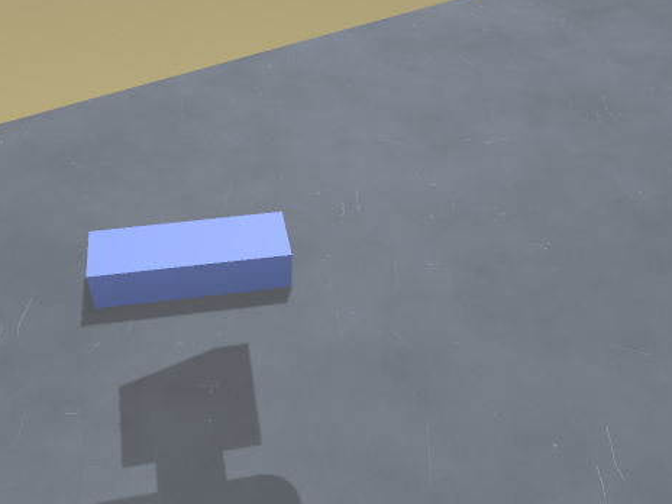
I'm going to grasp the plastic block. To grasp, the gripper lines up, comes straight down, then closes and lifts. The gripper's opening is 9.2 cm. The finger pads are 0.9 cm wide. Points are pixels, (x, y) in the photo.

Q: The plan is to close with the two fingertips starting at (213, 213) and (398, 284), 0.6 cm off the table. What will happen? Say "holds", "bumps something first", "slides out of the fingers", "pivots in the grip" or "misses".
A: slides out of the fingers
